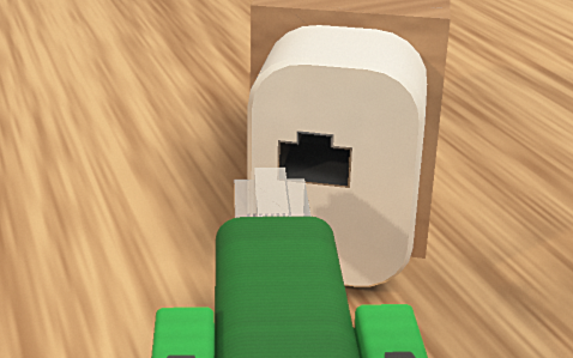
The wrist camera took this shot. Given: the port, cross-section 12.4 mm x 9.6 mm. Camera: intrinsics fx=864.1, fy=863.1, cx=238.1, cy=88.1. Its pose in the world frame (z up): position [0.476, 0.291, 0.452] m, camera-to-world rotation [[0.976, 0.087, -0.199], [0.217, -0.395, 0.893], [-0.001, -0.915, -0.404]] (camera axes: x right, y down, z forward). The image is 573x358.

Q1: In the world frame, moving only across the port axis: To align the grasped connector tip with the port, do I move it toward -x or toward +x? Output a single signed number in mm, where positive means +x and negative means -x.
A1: 6
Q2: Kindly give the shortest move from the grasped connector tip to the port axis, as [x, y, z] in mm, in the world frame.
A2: [6.0, 0.0, 0.8]
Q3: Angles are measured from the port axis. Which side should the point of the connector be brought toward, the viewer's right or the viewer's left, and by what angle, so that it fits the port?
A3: The viewer's right, 13°
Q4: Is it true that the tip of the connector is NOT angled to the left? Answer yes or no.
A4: no
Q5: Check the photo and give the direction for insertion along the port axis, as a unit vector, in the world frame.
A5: [0.00, 1.00, 0.00]
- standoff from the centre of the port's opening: 11 mm
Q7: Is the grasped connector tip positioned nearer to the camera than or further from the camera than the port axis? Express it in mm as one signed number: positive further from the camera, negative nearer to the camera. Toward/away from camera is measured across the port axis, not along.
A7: 2
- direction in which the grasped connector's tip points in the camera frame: [-0.02, -0.42, 0.91]
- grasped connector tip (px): (269, 195)
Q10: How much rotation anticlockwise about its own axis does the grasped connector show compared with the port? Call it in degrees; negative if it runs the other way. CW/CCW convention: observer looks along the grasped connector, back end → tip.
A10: 0
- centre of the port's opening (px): (314, 164)
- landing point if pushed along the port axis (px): (280, 164)
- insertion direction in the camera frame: [0.22, -0.39, 0.89]
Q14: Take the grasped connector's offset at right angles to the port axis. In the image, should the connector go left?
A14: No
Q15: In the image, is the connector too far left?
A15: Yes
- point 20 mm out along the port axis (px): (296, 224)
